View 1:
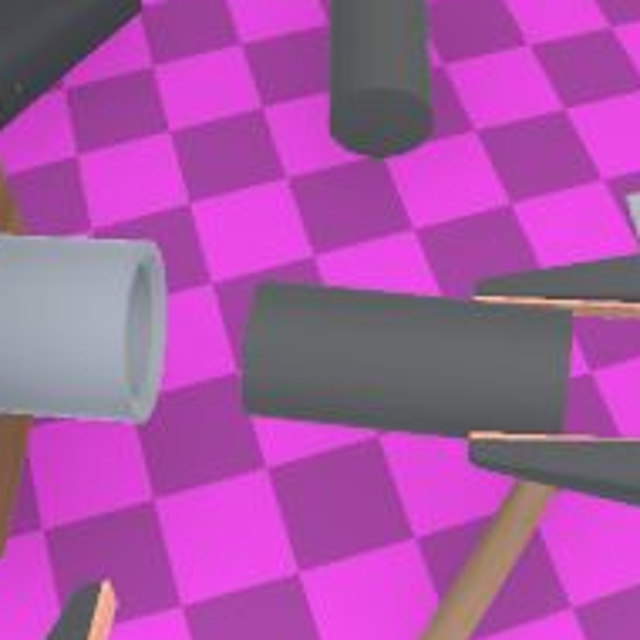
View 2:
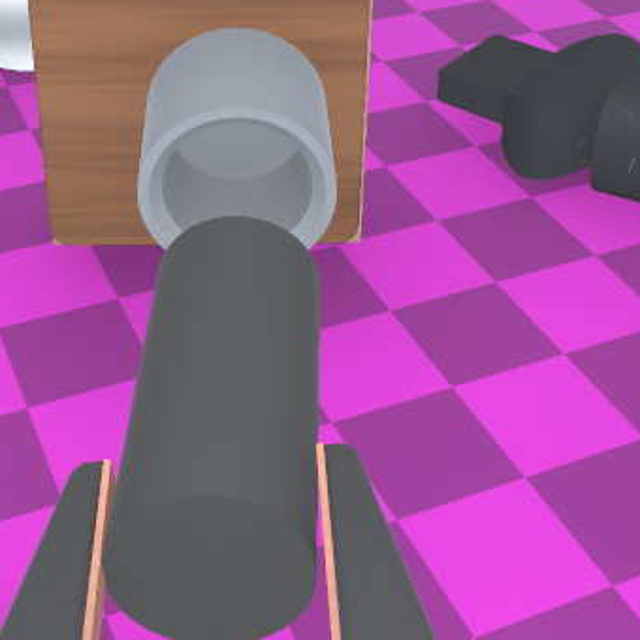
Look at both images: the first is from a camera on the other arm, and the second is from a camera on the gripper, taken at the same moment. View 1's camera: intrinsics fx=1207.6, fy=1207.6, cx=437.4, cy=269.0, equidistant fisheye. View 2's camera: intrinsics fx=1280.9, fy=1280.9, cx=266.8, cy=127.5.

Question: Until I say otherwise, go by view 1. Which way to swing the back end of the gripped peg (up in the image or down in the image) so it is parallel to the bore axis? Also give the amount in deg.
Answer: up, 3°
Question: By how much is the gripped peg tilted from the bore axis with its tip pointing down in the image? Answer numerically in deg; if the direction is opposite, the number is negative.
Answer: -3
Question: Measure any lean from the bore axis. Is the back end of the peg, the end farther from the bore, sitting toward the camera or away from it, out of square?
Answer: Toward the camera
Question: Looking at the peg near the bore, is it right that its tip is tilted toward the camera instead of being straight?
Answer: No
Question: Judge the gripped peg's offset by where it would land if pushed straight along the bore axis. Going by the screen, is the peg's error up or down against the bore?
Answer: The error is down on the screen.
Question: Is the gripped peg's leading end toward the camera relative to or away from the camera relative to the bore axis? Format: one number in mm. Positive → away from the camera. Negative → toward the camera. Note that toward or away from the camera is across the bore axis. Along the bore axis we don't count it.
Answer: +3
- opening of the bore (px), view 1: (146, 332)
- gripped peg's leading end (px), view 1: (256, 347)
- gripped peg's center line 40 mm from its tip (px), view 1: (504, 373)
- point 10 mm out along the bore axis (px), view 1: (207, 335)
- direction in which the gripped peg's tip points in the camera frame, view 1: [-0.99, -0.10, 0.05]
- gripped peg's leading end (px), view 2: (238, 284)
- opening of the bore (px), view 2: (237, 194)
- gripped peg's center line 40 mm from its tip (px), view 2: (216, 503)
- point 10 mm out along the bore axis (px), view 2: (237, 233)
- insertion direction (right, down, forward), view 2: [-0.02, -0.50, 0.87]
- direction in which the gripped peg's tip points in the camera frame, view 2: [0.04, -0.49, 0.87]
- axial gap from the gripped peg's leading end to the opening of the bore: 18 mm
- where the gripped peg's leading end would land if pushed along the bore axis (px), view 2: (237, 211)
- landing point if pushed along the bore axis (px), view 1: (150, 341)
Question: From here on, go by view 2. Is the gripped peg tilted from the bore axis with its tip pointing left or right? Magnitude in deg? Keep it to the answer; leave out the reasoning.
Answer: right, 4°
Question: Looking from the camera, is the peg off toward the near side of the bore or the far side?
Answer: Far side
